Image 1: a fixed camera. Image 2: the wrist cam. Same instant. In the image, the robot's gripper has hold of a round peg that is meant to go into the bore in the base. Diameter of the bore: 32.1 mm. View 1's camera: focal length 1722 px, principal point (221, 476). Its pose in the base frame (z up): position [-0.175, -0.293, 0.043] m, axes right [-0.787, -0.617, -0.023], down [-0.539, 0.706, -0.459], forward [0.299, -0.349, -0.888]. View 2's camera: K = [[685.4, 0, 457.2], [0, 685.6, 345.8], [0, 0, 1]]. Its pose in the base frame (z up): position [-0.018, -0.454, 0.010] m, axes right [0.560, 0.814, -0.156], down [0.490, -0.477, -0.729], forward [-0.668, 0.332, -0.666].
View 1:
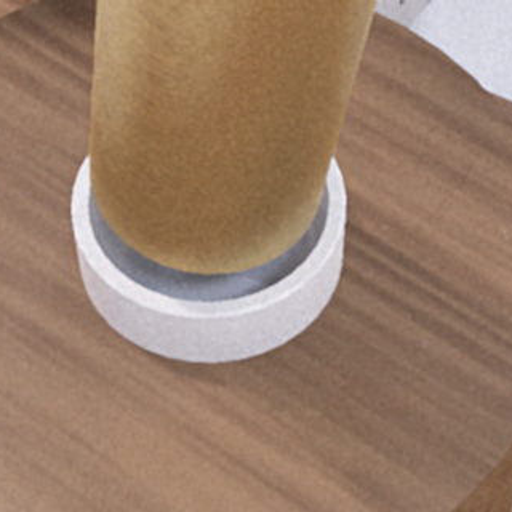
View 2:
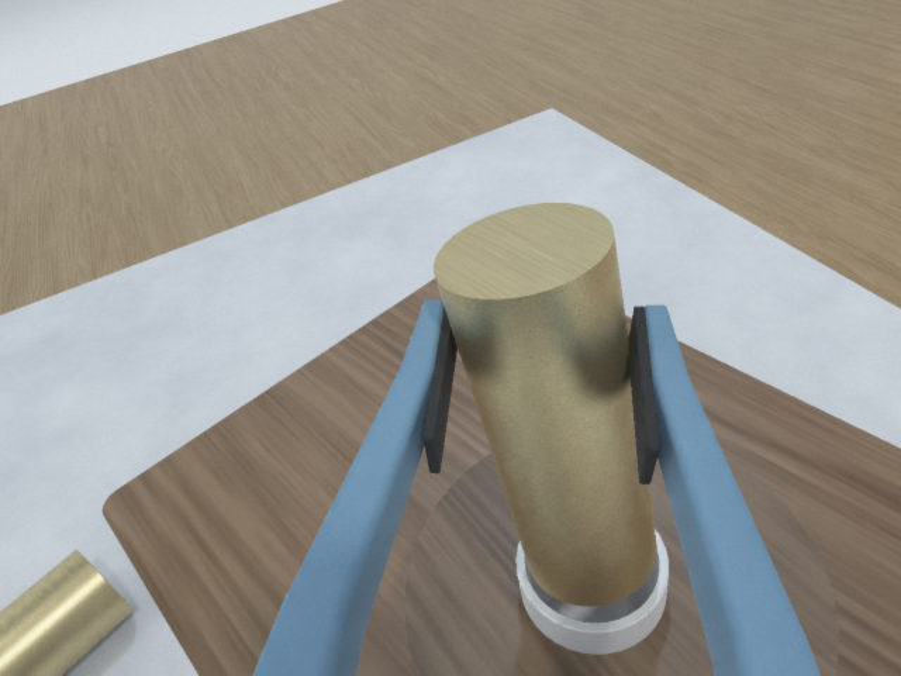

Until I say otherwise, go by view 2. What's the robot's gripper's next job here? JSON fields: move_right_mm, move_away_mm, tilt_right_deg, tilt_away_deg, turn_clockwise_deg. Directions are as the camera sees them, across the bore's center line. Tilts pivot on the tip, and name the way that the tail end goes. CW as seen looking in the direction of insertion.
{"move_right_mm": 0.0, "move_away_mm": 0.4, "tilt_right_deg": 6, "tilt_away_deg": -5, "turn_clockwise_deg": 0}
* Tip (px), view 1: (206, 171)
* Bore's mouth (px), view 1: (208, 200)
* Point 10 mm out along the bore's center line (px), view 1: (206, 153)
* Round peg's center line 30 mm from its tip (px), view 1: (231, 24)
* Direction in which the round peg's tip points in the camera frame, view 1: [-0.10, 0.40, 0.91]
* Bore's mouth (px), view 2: (590, 558)
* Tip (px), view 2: (590, 547)
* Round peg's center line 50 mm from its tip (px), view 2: (554, 390)
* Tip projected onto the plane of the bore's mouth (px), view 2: (590, 560)
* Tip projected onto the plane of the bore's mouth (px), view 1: (207, 197)

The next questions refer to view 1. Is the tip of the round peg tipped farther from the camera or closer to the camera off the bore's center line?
Farther

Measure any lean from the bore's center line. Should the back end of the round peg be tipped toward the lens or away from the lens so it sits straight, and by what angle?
Away from the lens, 4°

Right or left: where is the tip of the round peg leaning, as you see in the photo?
left
